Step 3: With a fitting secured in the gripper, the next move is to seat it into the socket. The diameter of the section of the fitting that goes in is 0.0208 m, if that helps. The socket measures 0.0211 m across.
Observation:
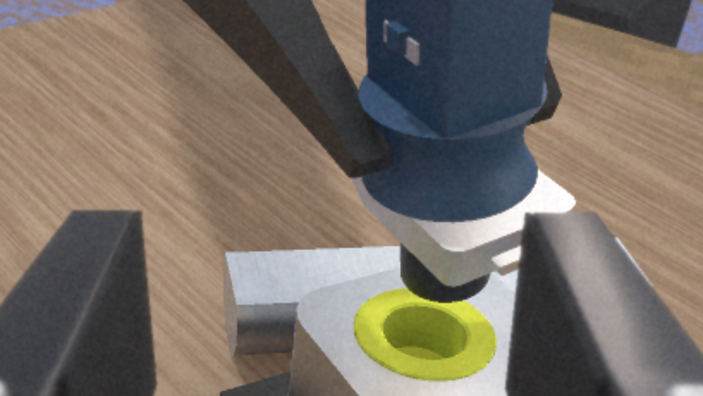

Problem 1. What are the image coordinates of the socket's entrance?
[425, 329]
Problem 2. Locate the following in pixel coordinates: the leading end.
[444, 275]
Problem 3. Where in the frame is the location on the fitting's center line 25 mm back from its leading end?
[448, 185]
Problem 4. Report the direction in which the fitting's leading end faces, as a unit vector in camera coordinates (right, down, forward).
[0.08, 0.72, 0.69]
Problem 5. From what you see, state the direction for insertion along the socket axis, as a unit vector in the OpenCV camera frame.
[-0.07, 0.76, 0.65]
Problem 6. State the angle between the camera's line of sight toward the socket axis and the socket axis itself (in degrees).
52
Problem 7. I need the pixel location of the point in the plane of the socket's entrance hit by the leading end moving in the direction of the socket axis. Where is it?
[432, 335]
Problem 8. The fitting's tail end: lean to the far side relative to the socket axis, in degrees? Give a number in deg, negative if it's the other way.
-5
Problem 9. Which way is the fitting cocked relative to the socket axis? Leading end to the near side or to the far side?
Far side
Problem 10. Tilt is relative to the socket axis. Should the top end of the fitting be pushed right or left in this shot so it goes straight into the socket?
Right.
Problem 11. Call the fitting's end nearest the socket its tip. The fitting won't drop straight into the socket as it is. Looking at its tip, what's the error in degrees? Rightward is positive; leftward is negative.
+8°
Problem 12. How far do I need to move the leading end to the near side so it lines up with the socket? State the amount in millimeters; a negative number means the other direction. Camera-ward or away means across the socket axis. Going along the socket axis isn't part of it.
-1.6
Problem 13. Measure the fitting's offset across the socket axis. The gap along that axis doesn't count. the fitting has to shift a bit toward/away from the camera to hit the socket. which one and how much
away, 1.6 mm
